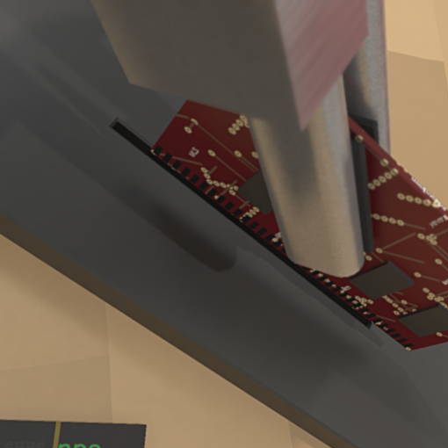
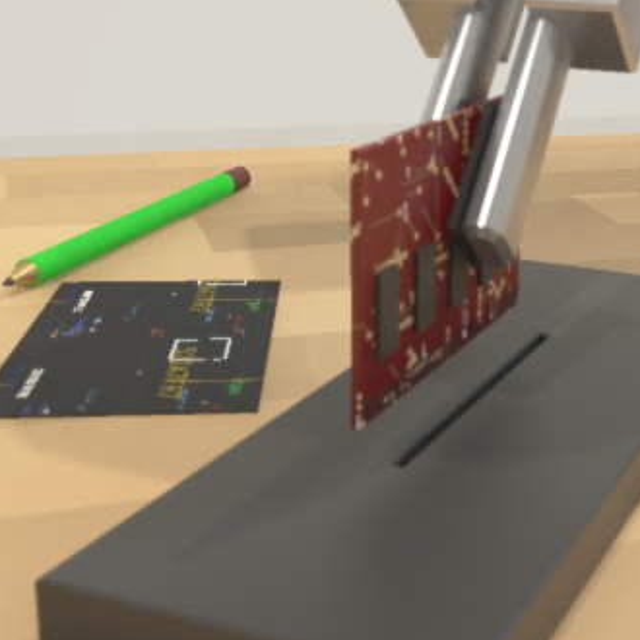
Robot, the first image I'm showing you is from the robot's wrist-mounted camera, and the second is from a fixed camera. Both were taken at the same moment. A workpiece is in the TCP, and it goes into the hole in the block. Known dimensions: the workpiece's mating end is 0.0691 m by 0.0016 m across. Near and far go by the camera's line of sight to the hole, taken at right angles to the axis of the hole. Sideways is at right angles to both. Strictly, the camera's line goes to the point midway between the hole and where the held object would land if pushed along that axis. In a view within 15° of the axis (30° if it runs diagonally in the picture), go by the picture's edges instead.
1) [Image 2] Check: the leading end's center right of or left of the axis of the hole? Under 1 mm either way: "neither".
left
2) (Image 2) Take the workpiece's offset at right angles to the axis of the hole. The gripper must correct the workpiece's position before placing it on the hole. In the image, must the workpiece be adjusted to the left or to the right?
To the right
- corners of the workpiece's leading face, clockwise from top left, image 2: (355, 426), (508, 305), (515, 306), (364, 427)
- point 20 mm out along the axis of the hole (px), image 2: (483, 286)
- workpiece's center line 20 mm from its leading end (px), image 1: (344, 232)
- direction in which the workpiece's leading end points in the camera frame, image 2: [-0.03, 0.97, 0.24]
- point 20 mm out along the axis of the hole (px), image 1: (300, 205)
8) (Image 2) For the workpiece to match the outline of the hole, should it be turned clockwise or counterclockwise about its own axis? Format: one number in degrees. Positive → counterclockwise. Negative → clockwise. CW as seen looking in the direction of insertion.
-0.6
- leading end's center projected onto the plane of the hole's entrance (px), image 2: (445, 402)
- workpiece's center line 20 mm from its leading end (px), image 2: (447, 249)
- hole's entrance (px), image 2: (480, 390)
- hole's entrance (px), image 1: (257, 235)
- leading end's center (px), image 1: (295, 259)
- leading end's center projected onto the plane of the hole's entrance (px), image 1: (278, 269)
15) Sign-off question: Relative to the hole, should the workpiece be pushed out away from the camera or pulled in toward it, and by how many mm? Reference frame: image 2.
Out away from the camera, 5.9 mm
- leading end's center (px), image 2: (445, 358)
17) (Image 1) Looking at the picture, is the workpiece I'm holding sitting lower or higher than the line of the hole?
lower
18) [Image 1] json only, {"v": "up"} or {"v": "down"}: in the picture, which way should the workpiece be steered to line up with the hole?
{"v": "up"}
